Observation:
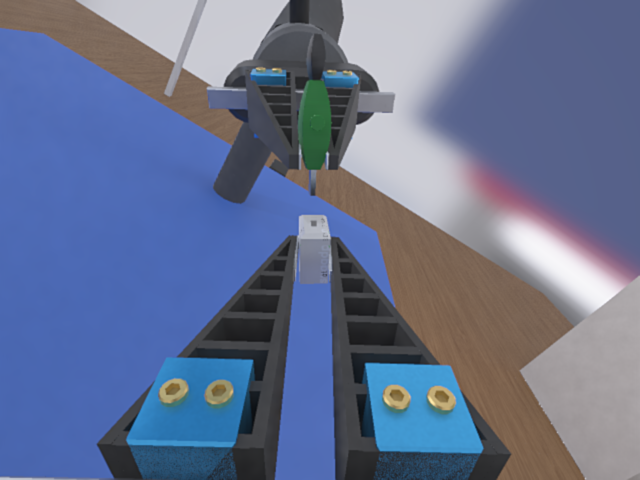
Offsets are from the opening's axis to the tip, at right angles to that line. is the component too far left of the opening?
yes
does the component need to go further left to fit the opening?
no
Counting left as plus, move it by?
-1 mm
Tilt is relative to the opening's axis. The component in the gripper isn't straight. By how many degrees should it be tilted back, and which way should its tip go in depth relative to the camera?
12°, tip away from the camera
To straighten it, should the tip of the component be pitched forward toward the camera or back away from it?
The tip should be pitched back away from the camera.
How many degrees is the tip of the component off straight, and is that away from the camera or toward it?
12°, toward the camera
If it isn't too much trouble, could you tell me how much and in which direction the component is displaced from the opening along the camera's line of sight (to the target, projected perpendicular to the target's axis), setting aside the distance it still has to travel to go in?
2 mm away from the camera
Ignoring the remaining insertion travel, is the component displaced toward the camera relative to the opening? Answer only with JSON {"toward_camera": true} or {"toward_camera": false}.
{"toward_camera": false}
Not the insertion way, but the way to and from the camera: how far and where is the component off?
2 mm too far from the camera
